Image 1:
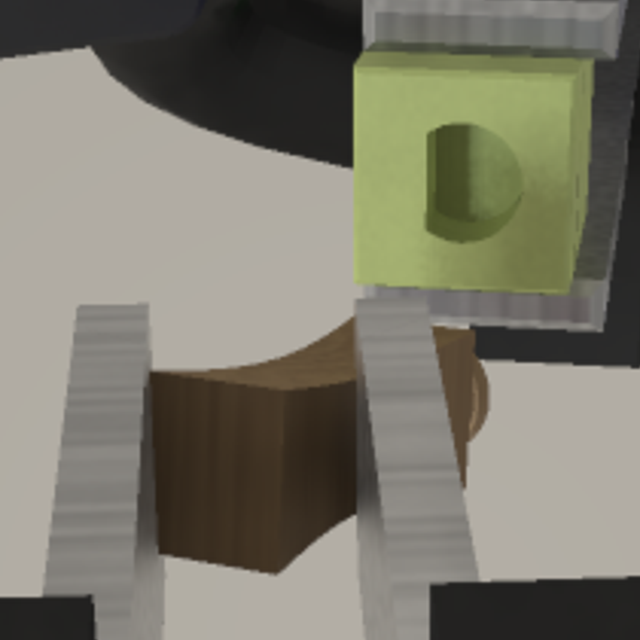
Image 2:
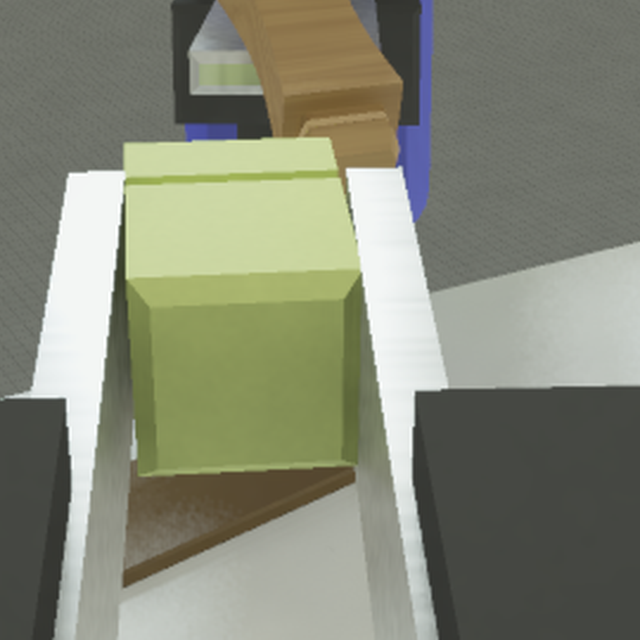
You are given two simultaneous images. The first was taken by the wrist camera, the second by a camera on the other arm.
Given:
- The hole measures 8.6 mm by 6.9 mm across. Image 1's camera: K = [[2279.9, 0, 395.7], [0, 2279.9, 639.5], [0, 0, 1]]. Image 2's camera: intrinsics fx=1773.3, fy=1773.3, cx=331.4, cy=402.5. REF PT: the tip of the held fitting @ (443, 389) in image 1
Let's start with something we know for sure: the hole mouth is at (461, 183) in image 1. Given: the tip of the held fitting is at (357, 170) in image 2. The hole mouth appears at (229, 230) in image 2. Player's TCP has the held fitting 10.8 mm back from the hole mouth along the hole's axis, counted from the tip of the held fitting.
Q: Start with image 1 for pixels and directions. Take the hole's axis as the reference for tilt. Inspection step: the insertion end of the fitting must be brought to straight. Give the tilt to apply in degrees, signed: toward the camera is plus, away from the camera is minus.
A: 3.8°
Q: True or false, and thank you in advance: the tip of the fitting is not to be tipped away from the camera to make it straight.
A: True
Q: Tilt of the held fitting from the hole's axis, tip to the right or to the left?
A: Right
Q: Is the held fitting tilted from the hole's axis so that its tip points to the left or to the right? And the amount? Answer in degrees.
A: Right, 19.7°
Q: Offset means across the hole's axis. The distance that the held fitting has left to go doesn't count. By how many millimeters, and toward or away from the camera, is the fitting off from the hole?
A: 11 mm away from the camera.
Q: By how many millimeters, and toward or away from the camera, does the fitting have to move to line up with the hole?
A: 11 mm toward the camera.
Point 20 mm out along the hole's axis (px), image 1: (427, 266)
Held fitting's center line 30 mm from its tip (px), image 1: (232, 465)
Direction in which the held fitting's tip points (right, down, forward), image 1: [0.42, -0.24, 0.87]
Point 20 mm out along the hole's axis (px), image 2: (216, 131)
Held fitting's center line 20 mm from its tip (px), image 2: (299, 28)
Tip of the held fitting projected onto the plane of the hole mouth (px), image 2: (373, 226)
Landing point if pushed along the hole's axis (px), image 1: (460, 339)
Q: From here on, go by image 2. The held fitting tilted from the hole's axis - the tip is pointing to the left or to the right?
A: Right
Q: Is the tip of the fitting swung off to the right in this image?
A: Yes.
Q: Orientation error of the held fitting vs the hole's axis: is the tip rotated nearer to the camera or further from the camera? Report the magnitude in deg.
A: Further, 19.1°
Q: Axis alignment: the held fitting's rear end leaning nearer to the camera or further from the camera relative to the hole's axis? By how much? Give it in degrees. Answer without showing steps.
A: Nearer, 19.1°
